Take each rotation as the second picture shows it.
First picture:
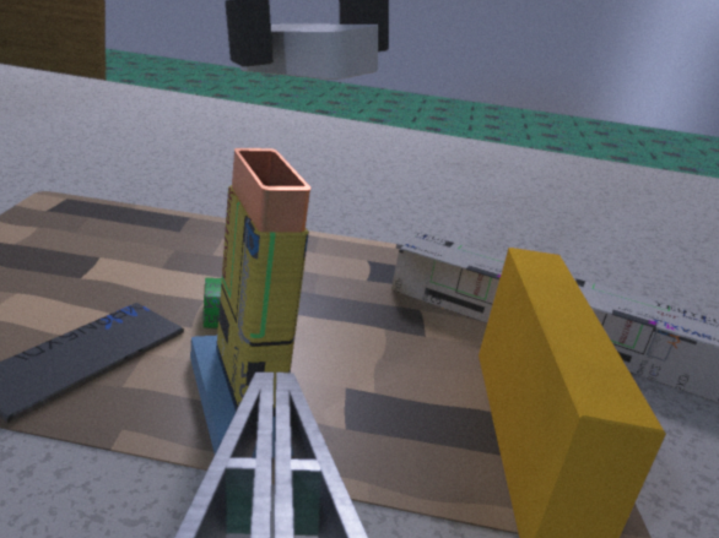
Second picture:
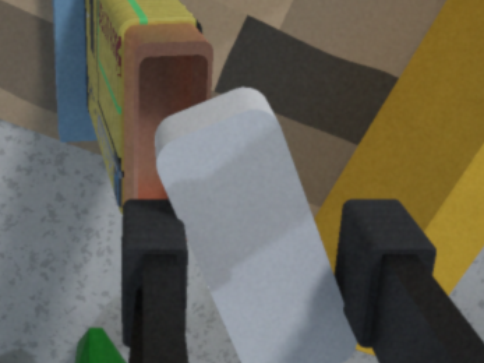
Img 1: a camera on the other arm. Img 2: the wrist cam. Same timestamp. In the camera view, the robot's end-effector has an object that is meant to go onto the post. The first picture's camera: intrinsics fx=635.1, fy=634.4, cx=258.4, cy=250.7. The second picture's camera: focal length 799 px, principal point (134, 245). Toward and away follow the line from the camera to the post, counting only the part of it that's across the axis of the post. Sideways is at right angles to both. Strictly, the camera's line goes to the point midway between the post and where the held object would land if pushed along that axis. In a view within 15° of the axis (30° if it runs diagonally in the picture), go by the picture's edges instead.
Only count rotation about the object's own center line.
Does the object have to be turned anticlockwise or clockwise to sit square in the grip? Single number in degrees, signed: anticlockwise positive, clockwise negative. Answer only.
-23
